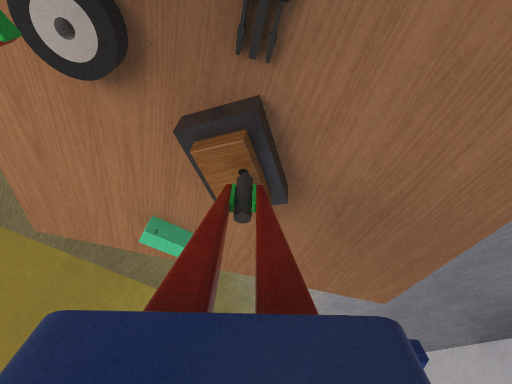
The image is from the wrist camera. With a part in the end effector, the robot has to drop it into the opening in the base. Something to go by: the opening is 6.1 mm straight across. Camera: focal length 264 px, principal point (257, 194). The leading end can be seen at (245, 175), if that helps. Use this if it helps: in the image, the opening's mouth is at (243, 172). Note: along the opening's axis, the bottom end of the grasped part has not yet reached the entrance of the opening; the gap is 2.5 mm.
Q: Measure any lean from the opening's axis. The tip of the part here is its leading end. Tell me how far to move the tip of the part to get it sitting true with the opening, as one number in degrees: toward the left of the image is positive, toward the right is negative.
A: -4°

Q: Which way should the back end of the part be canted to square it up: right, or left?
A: It should be canted left.

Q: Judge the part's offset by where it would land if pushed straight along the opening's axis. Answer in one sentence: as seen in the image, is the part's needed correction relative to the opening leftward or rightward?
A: Its needed correction is leftward.
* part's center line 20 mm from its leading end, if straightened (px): (241, 197)
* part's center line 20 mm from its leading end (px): (243, 199)
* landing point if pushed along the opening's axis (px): (245, 172)
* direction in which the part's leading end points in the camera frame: [0.02, -0.75, 0.67]
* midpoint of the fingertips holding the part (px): (244, 188)
